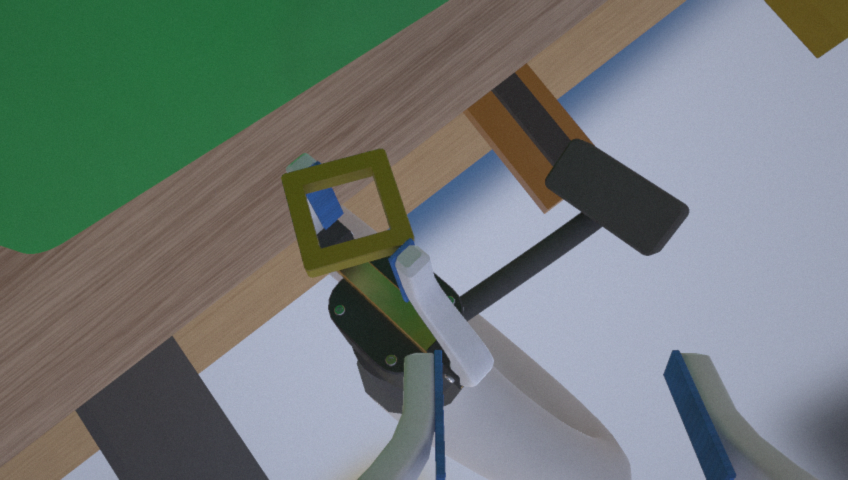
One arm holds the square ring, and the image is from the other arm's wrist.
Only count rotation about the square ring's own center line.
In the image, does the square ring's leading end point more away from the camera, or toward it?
Toward
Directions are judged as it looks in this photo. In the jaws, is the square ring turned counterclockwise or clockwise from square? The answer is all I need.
Clockwise
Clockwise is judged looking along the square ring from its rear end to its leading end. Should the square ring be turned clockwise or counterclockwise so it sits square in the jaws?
Clockwise
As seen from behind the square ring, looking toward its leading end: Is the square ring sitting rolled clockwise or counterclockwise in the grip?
Counterclockwise
